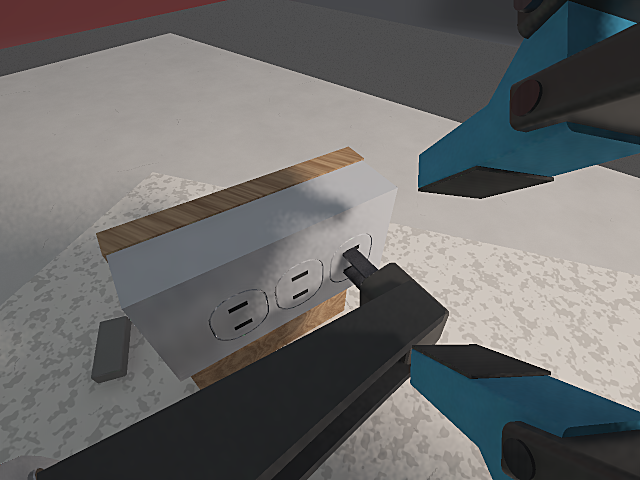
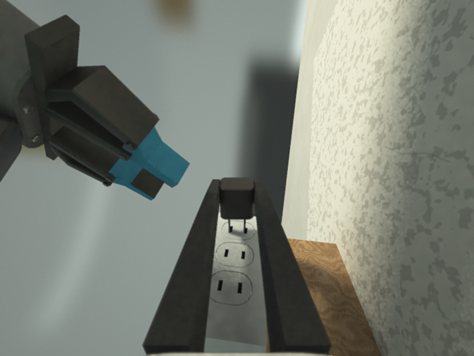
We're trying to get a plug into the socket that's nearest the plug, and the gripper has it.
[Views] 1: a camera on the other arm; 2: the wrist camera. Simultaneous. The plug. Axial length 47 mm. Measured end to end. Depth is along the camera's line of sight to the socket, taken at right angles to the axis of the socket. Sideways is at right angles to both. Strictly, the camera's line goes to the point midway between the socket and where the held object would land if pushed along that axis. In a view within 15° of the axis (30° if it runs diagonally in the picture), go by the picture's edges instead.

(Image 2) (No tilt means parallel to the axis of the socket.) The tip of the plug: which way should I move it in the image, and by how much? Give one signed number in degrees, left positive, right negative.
3°
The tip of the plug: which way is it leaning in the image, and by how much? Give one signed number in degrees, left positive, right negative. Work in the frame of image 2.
-3°
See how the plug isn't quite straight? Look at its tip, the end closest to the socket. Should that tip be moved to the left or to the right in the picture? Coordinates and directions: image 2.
Left
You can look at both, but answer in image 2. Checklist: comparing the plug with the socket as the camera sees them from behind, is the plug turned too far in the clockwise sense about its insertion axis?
No
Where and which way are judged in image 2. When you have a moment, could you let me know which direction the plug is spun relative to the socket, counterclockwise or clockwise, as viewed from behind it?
Counterclockwise
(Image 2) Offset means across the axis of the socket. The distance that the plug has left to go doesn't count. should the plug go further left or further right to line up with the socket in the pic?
further right
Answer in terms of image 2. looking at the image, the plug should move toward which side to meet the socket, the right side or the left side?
the right side
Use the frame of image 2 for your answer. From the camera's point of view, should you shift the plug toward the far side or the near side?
The far side
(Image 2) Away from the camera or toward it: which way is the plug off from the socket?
toward
